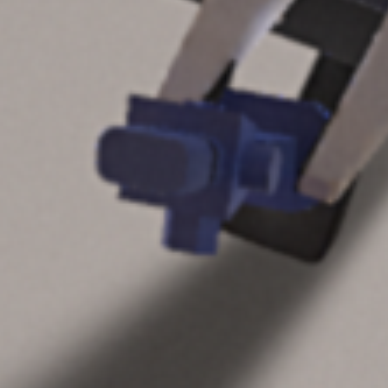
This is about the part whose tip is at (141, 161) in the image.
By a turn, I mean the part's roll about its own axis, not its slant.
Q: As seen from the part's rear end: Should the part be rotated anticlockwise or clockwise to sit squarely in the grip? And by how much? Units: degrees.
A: 11 degrees anticlockwise
